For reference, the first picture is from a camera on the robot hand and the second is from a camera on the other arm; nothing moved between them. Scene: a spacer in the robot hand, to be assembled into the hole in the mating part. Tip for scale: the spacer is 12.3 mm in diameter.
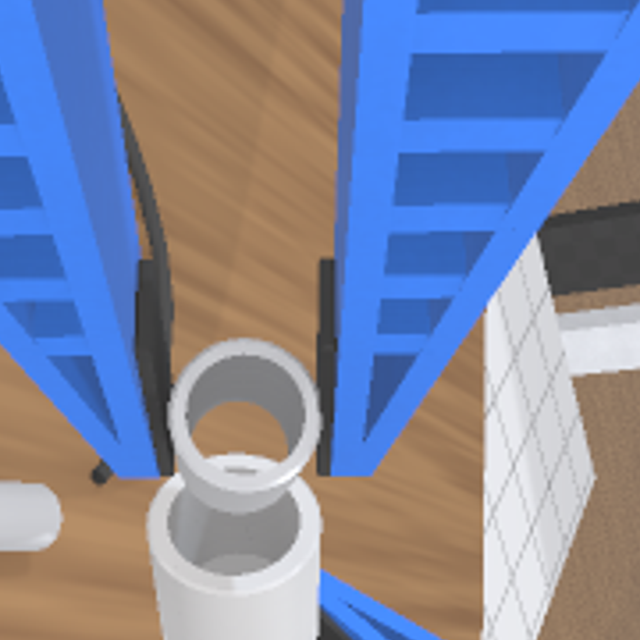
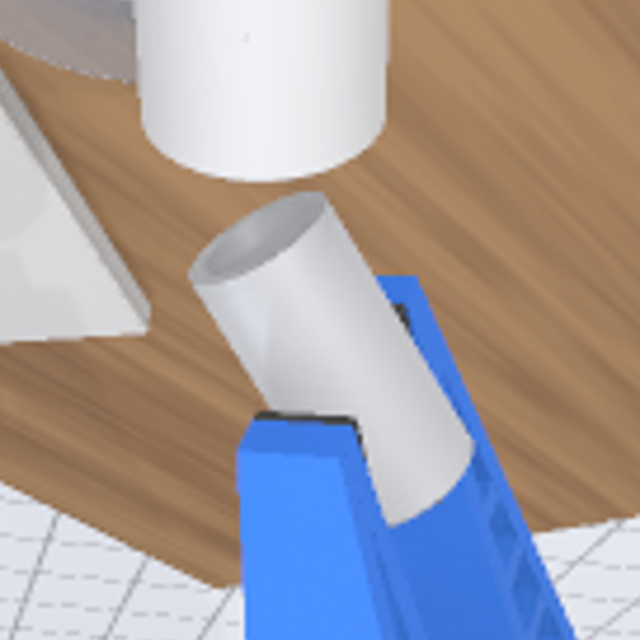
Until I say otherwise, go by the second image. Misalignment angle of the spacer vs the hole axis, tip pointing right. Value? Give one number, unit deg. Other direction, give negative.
-29

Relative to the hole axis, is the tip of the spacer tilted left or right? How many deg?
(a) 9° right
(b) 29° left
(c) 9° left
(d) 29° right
b

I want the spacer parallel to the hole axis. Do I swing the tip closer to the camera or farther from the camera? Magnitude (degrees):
16° closer

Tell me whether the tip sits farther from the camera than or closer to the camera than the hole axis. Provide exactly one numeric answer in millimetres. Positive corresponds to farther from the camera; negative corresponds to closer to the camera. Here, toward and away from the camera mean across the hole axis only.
-0.6

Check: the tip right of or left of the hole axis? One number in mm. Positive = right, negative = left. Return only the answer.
-0.7

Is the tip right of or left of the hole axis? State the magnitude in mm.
0.7 mm left
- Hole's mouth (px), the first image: (233, 520)
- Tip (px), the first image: (238, 450)
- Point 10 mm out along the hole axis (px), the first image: (230, 460)
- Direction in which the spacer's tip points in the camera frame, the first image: [-0.06, -0.01, 1.00]
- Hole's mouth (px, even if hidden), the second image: (263, 114)
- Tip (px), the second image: (257, 237)
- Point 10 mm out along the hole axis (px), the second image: (266, 222)
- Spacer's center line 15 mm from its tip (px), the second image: (352, 390)
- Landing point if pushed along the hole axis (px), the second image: (254, 119)
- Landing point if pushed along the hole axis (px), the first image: (241, 516)

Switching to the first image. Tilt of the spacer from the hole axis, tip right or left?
Left
